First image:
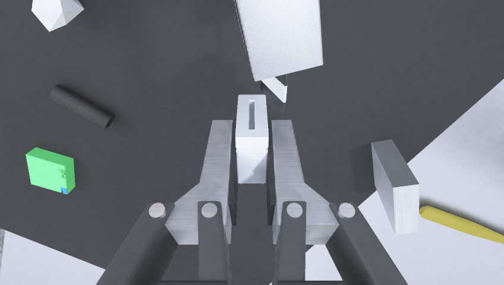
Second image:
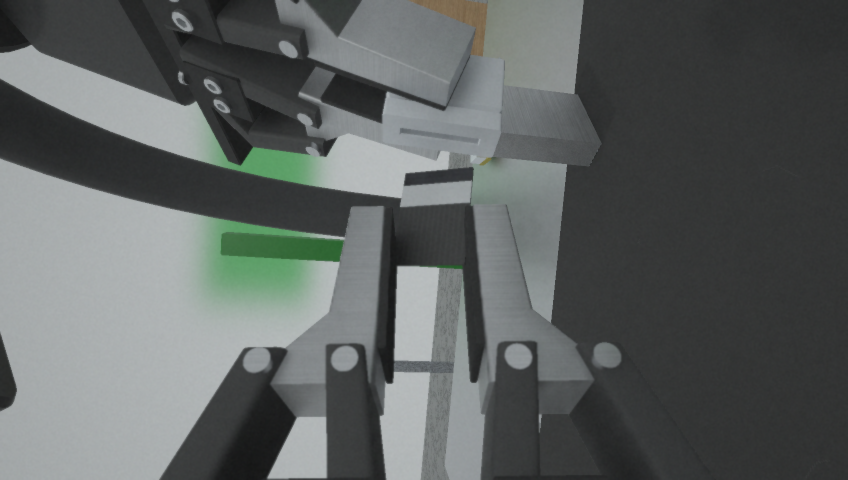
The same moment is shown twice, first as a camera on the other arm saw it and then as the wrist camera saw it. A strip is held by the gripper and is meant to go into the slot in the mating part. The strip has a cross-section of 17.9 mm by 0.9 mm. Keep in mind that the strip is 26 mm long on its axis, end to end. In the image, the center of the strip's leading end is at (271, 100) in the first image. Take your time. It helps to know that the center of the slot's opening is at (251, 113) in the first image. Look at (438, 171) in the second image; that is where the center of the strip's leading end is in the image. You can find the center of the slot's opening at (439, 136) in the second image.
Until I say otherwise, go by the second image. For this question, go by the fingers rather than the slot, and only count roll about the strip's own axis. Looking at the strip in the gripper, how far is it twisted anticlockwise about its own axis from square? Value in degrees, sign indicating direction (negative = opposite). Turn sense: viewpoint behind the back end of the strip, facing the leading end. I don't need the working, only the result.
18
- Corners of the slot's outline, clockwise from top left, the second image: (401, 128), (479, 139), (477, 144), (400, 133)
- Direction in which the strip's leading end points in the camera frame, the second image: [0.12, -0.90, 0.42]

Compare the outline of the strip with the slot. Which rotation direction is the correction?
Clockwise
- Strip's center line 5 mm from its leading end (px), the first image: (272, 87)
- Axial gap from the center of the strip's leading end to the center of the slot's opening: 0.005 m
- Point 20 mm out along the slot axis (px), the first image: (251, 61)

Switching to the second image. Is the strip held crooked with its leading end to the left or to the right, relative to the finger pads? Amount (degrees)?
Right, 7°
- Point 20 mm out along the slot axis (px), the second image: (430, 208)

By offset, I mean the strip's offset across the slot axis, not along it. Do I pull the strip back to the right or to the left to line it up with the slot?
left

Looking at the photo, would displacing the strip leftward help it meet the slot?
Yes
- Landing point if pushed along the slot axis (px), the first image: (271, 112)
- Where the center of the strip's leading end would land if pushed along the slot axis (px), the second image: (440, 154)

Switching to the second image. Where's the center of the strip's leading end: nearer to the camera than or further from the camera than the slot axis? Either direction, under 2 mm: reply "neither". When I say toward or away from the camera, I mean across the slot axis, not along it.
Further

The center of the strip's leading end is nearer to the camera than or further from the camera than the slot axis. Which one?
Further
